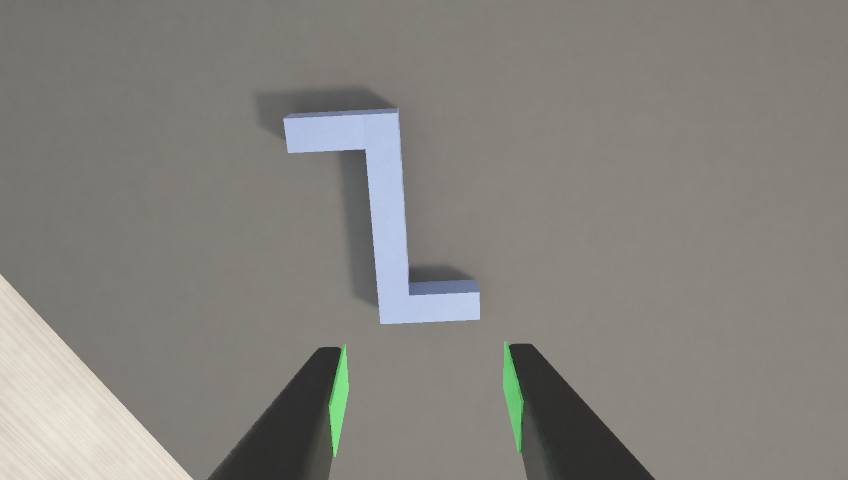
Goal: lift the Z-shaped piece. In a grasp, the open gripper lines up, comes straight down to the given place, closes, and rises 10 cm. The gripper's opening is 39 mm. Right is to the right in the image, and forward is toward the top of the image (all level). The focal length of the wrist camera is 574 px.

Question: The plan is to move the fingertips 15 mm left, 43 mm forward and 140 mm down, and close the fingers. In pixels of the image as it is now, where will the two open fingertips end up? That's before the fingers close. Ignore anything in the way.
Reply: (346, 110) and (432, 108)

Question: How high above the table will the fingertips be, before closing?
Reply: 9 mm

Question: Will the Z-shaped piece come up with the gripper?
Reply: No

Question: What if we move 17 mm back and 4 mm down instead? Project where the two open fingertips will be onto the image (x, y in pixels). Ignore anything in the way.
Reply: (351, 414) and (498, 411)

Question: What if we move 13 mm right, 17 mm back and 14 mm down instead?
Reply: (401, 390) and (540, 387)
